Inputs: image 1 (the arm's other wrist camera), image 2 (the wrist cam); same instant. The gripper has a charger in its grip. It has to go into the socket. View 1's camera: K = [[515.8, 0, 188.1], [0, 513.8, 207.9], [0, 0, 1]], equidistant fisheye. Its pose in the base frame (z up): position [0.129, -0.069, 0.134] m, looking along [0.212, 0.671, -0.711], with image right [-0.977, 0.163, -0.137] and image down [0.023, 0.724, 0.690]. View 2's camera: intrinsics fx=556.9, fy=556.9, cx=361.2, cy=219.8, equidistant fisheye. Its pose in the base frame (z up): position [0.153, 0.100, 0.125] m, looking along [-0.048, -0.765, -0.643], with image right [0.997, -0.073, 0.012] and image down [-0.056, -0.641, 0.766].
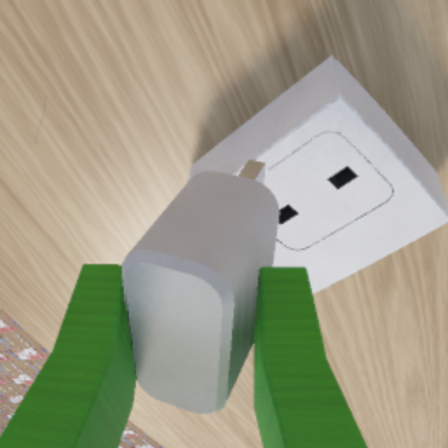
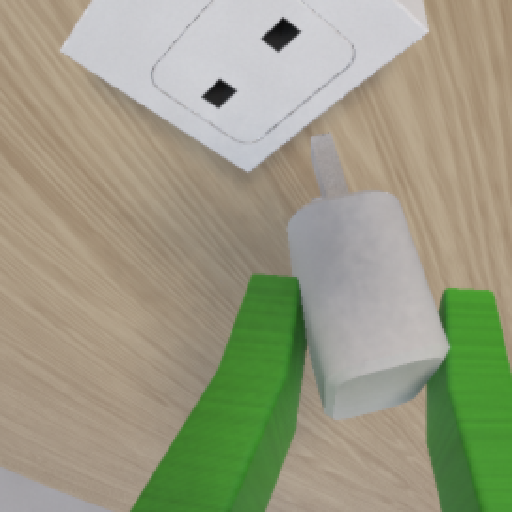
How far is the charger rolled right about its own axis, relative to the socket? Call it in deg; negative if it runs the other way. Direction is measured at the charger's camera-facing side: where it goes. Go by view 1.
-44
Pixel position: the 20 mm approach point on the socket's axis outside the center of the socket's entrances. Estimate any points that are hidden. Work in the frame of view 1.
(315, 248)
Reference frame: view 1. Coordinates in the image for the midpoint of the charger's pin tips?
(253, 211)
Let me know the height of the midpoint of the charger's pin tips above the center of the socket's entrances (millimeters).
21.0 mm
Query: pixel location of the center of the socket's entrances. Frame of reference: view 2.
(248, 65)
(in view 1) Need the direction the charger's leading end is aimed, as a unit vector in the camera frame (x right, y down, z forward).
[0.39, -0.51, 0.76]
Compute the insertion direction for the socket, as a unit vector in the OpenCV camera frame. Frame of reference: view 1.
[0.14, -0.69, 0.71]
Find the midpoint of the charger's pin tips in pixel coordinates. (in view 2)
(319, 175)
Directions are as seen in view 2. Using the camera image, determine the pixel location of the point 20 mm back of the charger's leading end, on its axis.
(343, 259)
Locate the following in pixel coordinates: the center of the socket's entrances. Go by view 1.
(312, 196)
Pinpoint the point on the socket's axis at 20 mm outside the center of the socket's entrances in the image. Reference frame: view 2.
(234, 123)
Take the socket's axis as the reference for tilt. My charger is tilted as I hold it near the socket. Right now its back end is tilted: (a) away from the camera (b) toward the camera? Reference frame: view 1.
b
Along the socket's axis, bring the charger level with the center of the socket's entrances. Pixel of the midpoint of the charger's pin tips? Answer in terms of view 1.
(257, 157)
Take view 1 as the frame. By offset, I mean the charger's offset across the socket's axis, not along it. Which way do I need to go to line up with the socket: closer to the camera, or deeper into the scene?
Deeper into the scene.
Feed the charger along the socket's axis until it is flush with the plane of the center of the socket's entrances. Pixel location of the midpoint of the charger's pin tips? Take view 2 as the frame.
(323, 111)
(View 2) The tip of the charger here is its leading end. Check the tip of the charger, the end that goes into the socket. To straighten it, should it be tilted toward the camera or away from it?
Away from it
